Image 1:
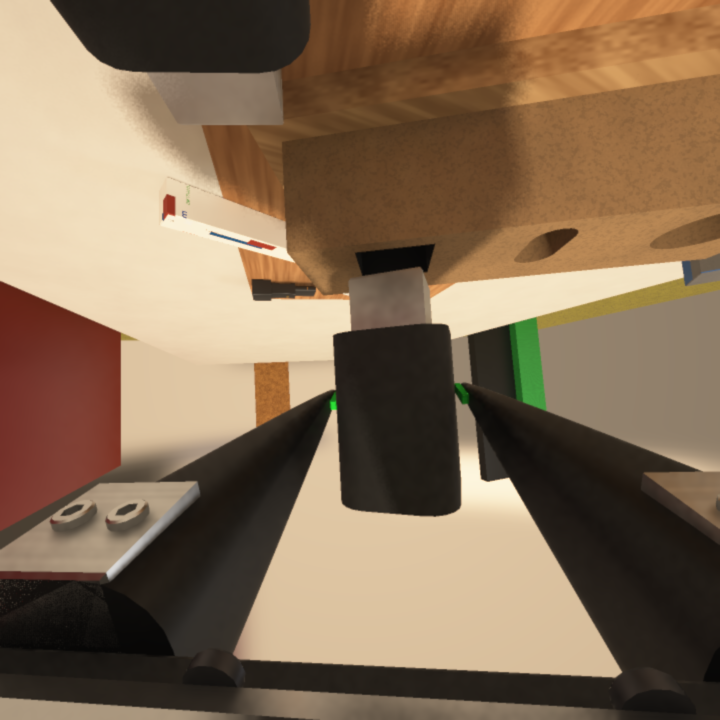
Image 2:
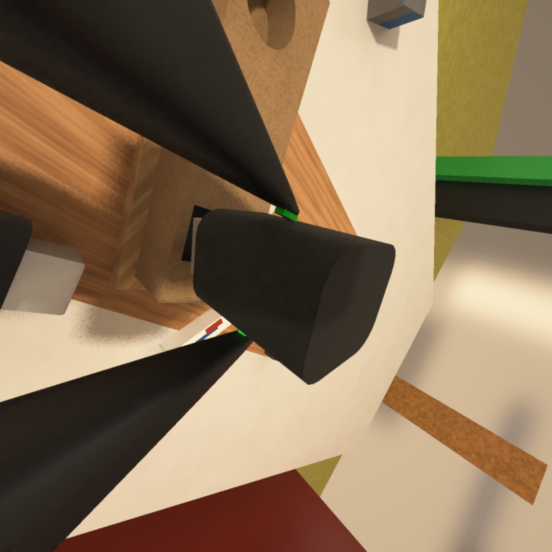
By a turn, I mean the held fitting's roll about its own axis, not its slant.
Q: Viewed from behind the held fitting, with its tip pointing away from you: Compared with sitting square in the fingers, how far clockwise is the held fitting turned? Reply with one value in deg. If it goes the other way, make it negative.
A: -11

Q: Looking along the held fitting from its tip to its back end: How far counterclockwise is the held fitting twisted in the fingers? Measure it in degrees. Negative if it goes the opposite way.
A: -11

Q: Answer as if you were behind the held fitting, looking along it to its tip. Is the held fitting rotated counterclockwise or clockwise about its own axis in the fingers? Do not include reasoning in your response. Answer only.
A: Counterclockwise

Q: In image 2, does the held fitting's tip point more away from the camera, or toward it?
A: Away

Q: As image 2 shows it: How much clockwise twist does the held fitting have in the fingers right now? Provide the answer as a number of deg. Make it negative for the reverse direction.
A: -11
